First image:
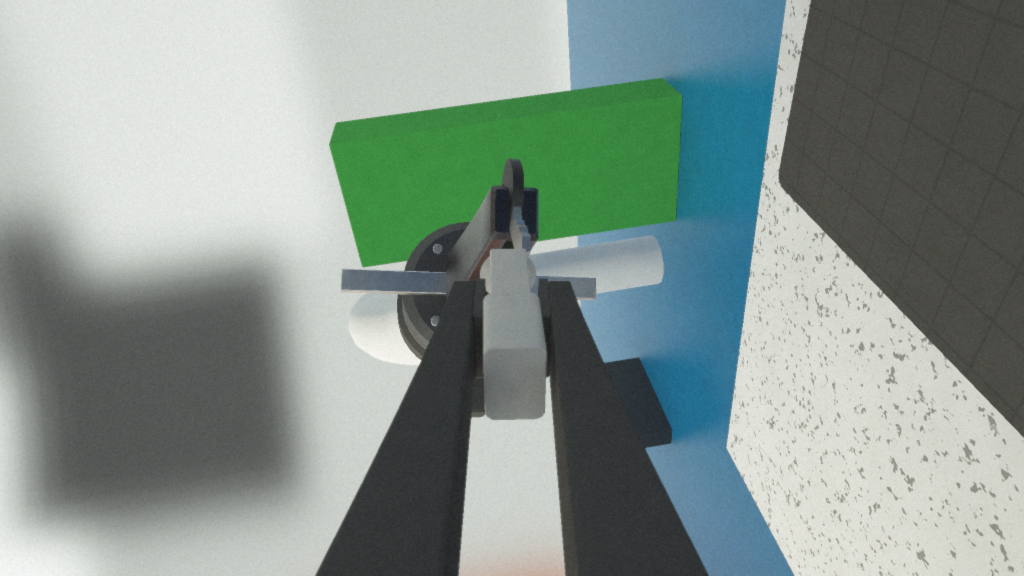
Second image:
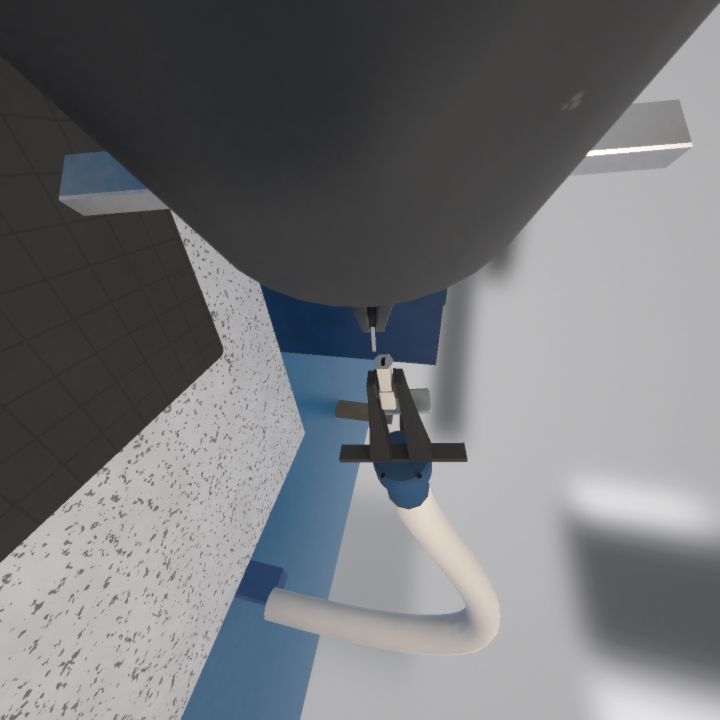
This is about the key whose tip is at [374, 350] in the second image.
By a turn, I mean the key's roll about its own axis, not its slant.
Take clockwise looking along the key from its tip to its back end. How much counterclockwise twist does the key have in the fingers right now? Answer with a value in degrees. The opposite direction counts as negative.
-2

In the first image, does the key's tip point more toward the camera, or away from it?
toward
